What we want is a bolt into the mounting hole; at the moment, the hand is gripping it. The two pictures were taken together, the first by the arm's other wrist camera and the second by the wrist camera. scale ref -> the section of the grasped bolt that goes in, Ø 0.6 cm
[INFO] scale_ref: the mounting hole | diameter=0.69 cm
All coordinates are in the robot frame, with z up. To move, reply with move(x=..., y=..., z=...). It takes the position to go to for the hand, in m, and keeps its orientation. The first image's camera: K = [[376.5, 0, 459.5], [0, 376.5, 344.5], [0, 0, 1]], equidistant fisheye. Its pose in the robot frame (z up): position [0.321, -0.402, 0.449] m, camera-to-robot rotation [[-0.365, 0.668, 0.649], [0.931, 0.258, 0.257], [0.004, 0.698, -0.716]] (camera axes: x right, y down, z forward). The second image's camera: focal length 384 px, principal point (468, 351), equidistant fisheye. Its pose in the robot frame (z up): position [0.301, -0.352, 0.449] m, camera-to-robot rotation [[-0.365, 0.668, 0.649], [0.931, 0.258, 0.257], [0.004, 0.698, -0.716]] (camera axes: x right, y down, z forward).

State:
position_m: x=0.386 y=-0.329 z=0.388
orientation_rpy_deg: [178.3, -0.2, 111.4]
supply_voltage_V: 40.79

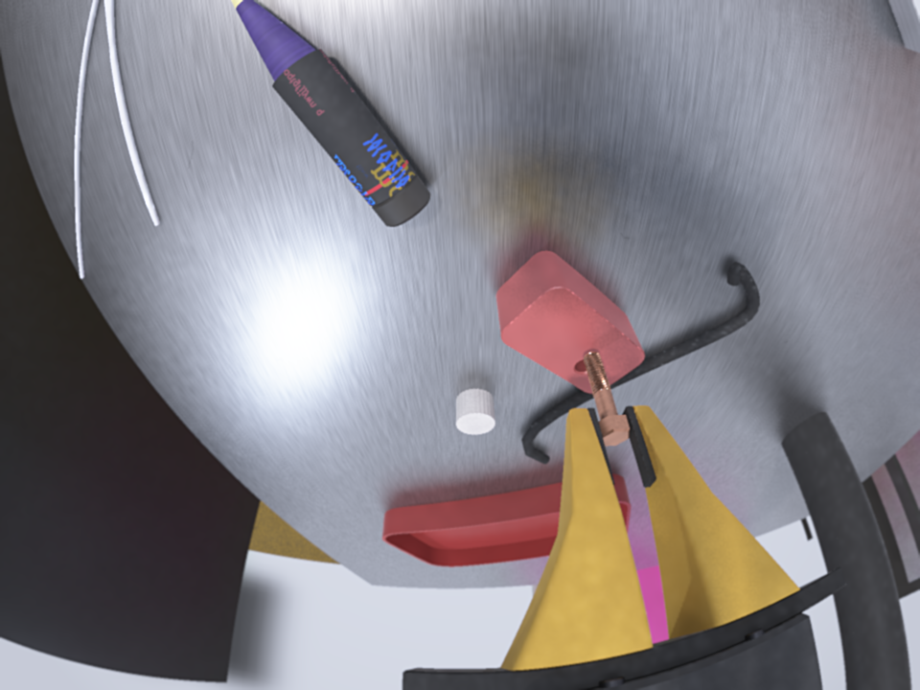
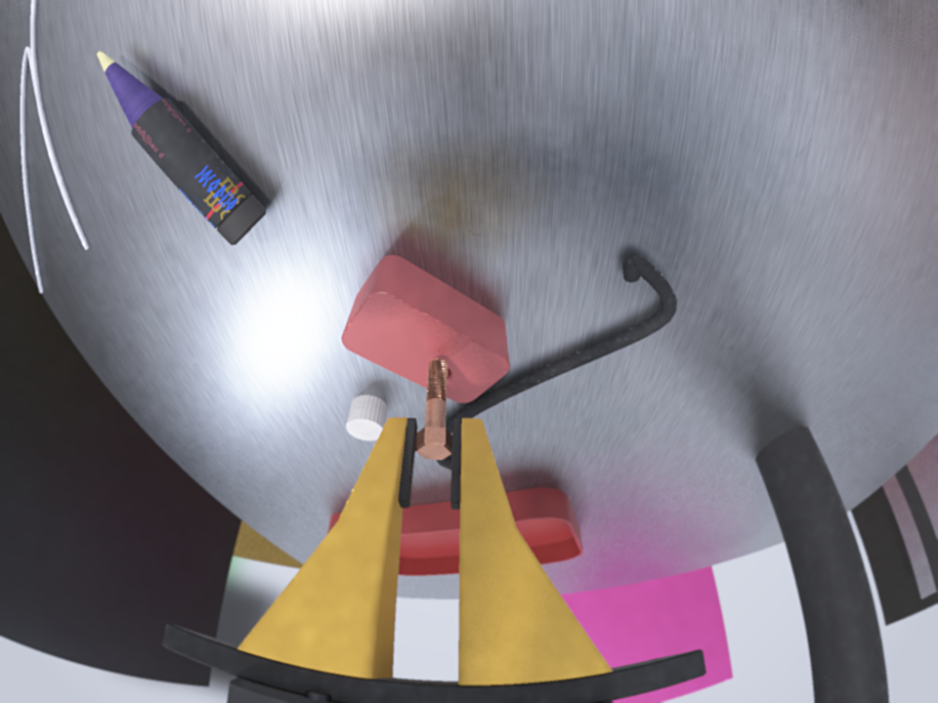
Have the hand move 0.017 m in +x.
move(x=0.403, y=-0.329, z=0.388)
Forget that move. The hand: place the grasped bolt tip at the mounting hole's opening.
move(x=0.394, y=-0.326, z=0.385)
